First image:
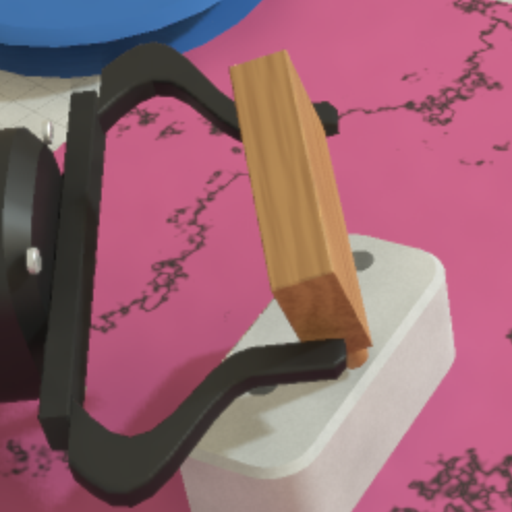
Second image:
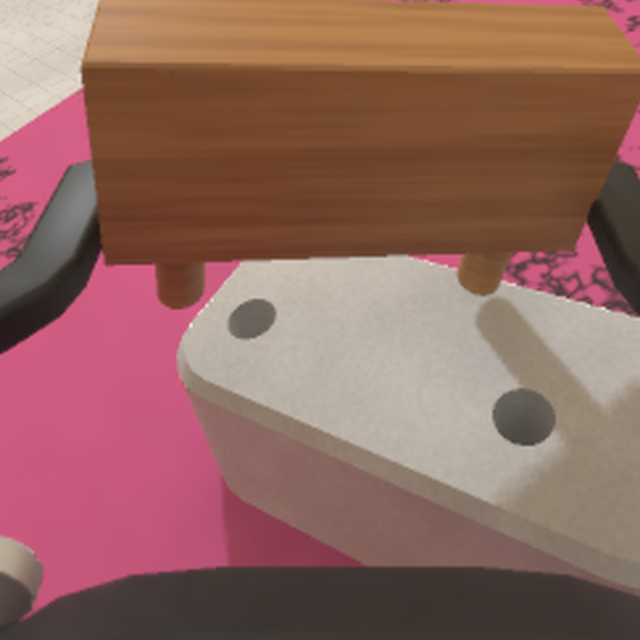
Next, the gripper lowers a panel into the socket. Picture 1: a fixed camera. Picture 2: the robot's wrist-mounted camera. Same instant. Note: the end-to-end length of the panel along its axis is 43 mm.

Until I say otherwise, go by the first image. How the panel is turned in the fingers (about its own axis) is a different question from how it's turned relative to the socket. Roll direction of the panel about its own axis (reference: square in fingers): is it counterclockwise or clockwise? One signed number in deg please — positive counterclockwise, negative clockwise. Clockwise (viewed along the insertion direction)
7
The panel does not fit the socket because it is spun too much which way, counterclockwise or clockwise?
counterclockwise
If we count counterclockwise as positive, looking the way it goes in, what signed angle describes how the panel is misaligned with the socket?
36°
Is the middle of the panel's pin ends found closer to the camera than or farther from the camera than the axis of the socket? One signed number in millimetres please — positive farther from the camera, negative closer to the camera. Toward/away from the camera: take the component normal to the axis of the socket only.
3.0
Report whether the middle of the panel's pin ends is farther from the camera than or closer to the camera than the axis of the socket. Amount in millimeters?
farther, 3.0 mm
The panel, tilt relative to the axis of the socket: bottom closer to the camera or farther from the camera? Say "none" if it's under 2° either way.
farther
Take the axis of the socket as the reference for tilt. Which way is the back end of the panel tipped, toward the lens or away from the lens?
Toward the lens
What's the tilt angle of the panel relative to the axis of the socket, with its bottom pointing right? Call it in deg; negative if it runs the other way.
10
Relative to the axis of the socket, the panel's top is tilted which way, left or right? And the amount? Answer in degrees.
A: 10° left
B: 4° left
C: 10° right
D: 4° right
A
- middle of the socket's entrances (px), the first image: [311, 319]
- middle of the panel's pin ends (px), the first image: [337, 276]
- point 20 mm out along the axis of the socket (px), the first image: [298, 248]
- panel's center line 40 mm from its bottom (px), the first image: [282, 172]
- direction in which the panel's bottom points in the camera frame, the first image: [0.23, 0.59, 0.78]
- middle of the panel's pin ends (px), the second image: [334, 285]
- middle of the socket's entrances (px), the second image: [373, 362]
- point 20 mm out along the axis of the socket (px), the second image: [345, 250]
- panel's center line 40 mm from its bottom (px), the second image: [373, 53]
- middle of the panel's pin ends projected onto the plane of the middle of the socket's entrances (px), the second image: [344, 325]
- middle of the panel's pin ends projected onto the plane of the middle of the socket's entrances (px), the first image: [342, 304]
